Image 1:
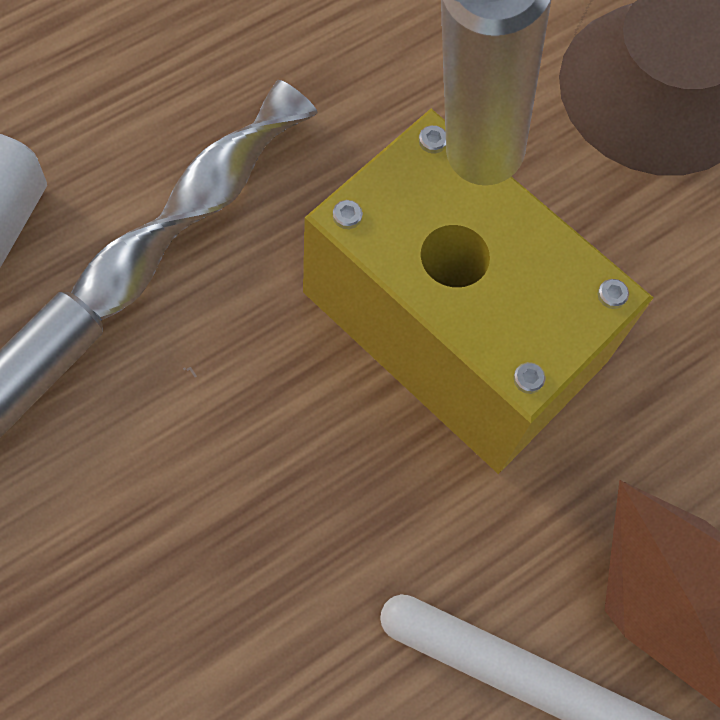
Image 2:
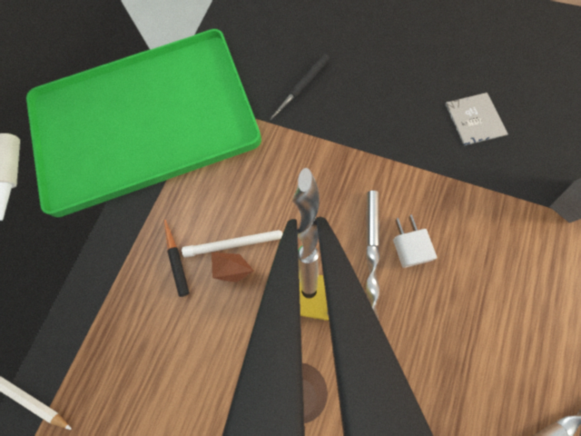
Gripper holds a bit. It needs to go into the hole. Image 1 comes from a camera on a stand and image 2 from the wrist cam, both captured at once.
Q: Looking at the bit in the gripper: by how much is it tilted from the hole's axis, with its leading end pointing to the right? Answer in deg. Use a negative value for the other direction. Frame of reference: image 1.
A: 4
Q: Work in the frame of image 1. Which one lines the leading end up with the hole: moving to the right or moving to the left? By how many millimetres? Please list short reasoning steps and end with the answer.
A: Leading end at [485, 149], hole at [455, 255]
Gap along the axis ≈ 35.7 mm
Pushed straight in, it lands at [454, 255]
Its miss has a component of 1.2 px to the left
Scale that way ≈ 5.56 px/mm
Offset = 1.2 / 5.56 = 0.2 mm
Final answer: Right, 0.2 mm
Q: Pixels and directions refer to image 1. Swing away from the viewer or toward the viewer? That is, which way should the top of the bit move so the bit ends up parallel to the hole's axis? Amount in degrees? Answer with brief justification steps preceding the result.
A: Leading end at [485, 149]
30 mm back along its center line: [491, 69]
If it were straight, that would be at [523, 23]
The difference has a component of 47.5 px toward the viewer
At about 6.56 px/mm, that's 47.5 / 6.56 = 7.2 mm
Its top leans asin(7.2 / 30) = 14° that way, so its leading end points away from the viewer
Final answer: Away, 14°
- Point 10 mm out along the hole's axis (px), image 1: [463, 230]
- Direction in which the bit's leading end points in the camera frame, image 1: [0.09, 0.16, 0.98]
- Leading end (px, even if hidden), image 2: [309, 286]
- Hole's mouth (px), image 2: [309, 290]
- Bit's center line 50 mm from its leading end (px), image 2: [308, 255]
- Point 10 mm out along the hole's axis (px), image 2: [309, 289]
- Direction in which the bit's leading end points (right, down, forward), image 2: [0.06, 0.53, 0.85]
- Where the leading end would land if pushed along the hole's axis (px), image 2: [309, 290]
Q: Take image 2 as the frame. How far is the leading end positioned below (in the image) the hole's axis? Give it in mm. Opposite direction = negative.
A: 0.1
